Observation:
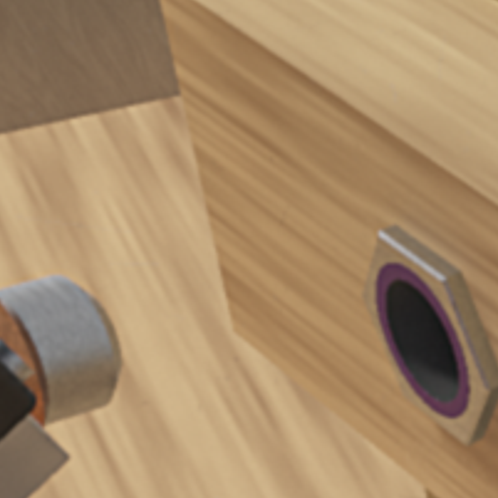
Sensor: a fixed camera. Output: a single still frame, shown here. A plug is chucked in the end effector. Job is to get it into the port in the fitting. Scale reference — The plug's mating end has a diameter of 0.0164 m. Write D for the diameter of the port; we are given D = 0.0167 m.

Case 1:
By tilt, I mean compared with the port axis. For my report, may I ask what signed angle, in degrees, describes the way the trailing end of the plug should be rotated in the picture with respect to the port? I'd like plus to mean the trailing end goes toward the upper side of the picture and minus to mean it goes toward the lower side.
-5°
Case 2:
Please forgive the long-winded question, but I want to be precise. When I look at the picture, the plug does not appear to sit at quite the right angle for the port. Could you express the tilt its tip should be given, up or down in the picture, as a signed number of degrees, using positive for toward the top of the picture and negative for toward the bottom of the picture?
+5°
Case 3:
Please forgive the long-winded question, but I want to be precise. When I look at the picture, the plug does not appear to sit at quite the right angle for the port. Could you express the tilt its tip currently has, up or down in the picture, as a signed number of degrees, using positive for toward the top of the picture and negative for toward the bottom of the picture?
-5°
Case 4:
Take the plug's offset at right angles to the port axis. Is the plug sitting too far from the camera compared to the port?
Yes
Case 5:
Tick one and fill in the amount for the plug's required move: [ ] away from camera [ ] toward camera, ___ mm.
Toward camera, 8.6 mm
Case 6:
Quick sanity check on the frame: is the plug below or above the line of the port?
Above
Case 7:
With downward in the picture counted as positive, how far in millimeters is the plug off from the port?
-15.8 mm
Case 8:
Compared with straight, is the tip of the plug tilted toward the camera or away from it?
The tip is tilted 10° away from the camera.
